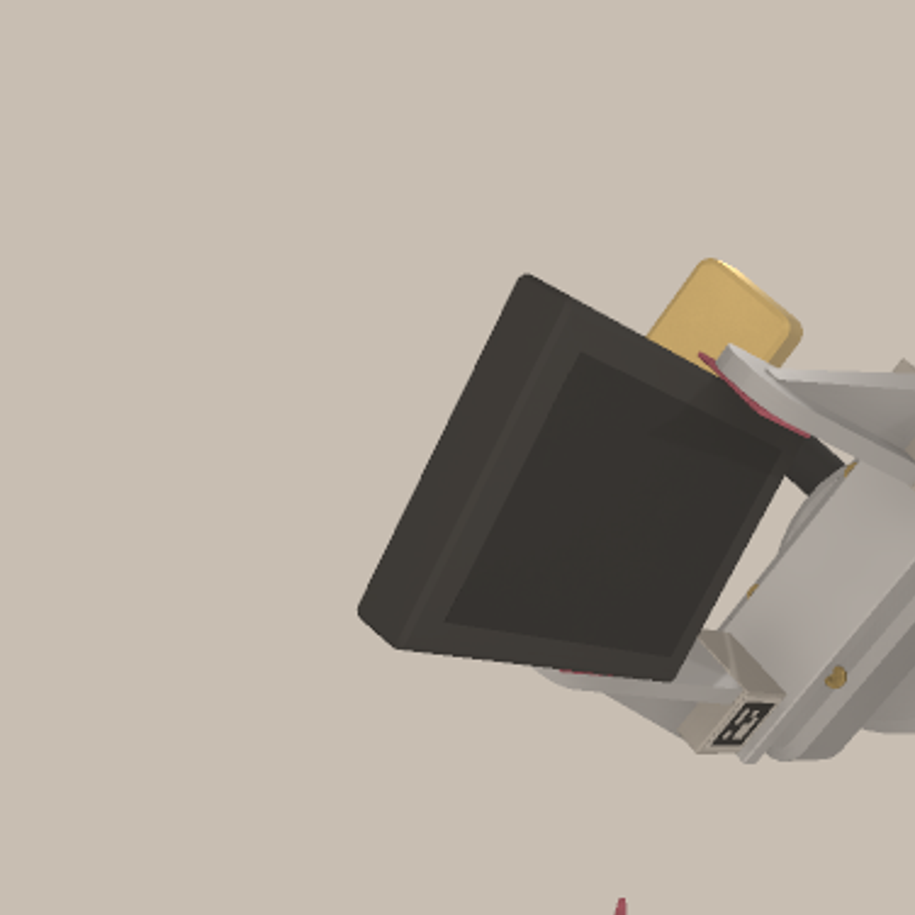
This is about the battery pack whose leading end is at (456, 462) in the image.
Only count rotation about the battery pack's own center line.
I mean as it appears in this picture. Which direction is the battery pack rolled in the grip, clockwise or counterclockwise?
counterclockwise

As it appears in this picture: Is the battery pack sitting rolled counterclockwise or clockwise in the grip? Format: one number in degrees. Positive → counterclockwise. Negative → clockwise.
12

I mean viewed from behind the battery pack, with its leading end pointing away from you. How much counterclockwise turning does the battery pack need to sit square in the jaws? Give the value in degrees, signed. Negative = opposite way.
12

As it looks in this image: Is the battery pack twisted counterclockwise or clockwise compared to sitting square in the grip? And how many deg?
12 degrees counterclockwise
